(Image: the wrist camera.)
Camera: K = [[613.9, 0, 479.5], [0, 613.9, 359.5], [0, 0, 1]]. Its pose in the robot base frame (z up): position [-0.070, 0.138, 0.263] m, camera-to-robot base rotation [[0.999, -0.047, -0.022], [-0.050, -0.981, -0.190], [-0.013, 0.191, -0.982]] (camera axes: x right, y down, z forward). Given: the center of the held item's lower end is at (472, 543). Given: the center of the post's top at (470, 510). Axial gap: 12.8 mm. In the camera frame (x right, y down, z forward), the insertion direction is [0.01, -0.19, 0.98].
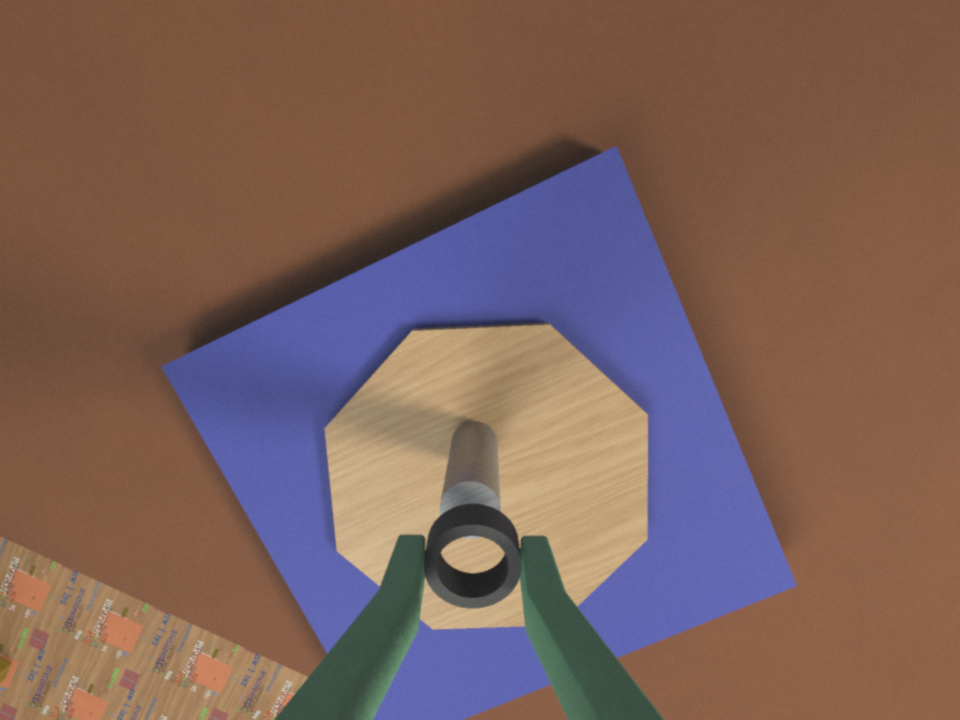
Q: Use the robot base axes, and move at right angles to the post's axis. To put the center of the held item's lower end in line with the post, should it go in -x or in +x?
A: -x

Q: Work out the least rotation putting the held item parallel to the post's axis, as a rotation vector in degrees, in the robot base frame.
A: [-6, -1, 0]

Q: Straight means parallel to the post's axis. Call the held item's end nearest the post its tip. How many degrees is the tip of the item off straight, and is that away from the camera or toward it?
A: 5.8°, toward the camera

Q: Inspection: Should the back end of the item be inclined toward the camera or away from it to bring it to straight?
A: The back end should be inclined 5.8° toward the camera.

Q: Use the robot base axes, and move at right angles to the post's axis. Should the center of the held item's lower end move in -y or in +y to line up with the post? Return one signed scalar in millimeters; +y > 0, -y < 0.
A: 4

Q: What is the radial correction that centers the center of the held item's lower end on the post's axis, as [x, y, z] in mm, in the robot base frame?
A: [-1.0, 4.3, 0.0]

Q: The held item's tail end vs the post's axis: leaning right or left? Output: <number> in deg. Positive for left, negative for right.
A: -1.3

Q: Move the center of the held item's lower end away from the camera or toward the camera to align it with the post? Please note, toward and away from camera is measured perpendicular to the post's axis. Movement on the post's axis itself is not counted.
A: toward

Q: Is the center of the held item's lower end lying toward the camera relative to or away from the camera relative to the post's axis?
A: away

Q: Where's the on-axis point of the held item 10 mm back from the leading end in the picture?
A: (472, 565)

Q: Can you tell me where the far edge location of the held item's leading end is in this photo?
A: (470, 582)

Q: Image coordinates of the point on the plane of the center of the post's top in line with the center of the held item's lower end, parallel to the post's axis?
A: (473, 523)
